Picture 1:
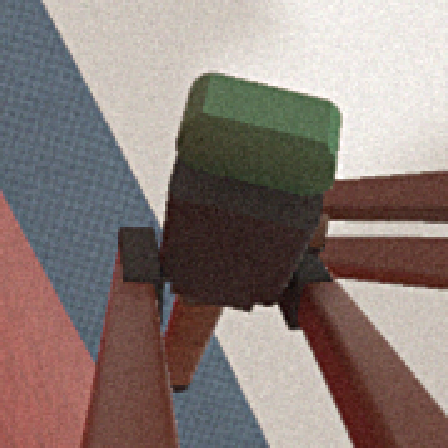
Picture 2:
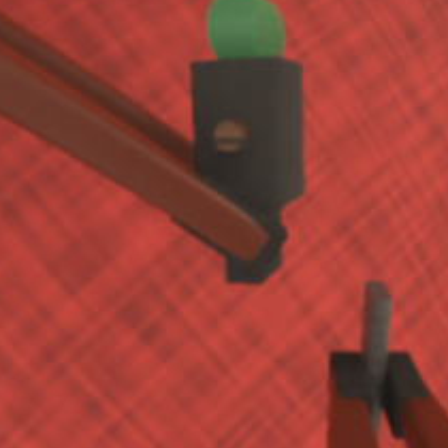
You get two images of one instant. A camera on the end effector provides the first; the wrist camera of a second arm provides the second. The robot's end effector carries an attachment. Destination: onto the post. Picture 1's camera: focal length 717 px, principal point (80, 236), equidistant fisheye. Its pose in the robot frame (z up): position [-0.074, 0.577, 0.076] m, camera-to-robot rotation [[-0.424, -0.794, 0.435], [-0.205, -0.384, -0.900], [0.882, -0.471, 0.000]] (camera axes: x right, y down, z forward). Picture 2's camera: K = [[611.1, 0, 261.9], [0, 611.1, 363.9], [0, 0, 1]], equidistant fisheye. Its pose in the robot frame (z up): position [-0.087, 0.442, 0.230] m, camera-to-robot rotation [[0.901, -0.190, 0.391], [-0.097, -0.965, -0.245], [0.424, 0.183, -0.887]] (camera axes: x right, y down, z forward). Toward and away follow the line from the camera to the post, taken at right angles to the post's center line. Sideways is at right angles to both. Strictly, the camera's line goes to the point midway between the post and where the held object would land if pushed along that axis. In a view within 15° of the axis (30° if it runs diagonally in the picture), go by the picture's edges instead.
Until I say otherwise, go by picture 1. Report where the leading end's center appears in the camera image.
(214, 285)
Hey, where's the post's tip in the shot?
(243, 180)
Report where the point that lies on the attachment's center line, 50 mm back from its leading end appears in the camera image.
(253, 159)
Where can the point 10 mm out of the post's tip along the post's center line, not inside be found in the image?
(251, 156)
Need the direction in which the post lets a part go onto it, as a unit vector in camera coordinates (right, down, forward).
[0.00, 0.48, 0.88]
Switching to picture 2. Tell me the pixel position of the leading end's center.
(255, 273)
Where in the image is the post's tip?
(378, 289)
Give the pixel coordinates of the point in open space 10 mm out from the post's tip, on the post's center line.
(381, 246)
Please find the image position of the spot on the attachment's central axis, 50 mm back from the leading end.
(249, 60)
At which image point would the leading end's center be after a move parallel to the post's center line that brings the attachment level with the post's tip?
(255, 276)
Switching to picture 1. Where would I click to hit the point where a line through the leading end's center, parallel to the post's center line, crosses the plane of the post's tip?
(214, 286)
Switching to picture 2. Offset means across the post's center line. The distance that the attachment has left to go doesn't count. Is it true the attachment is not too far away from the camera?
No
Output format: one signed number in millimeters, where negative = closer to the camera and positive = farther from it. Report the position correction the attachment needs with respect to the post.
-6.8
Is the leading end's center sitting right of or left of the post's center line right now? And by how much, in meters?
left, 0.0285 m
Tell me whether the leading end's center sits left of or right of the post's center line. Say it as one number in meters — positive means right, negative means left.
-0.0285
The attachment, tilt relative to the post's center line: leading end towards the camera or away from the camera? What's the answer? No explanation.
towards
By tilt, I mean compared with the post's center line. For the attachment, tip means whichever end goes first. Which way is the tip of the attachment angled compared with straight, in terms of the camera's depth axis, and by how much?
Toward the camera, 2°
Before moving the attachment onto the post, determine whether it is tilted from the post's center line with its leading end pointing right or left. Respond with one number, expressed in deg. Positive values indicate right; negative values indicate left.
2
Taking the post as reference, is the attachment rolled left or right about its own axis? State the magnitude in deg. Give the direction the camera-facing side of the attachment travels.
left, 16 degrees
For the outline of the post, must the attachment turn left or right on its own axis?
right
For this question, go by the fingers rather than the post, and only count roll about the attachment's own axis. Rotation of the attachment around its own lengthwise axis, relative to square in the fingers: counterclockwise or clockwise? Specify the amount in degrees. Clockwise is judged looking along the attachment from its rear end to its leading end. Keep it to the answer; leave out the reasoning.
clockwise, 16 degrees
